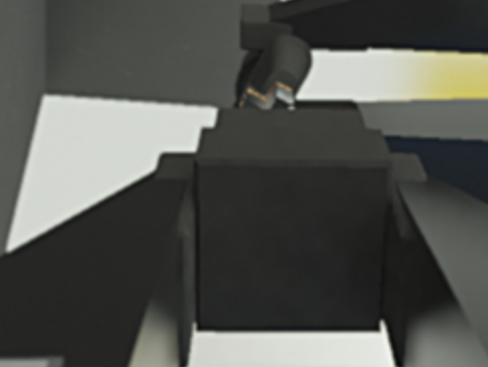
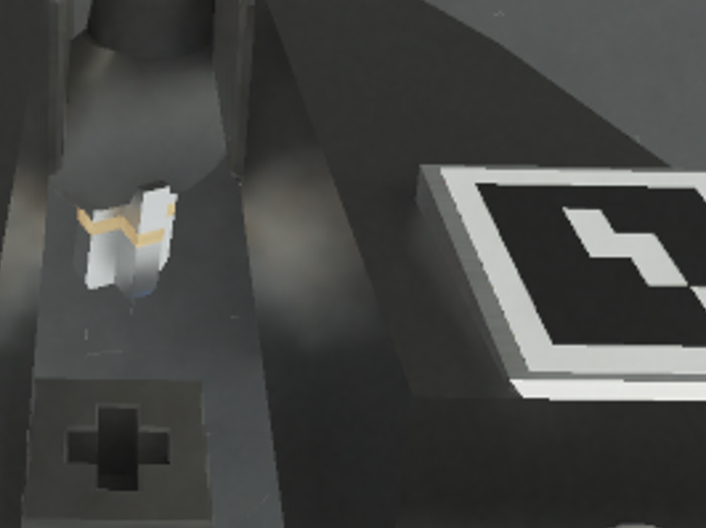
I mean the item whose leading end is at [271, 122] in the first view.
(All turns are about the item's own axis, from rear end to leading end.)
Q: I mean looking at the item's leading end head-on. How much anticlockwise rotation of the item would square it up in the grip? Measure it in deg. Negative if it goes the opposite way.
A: 29
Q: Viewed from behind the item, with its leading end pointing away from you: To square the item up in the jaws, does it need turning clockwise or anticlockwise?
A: clockwise
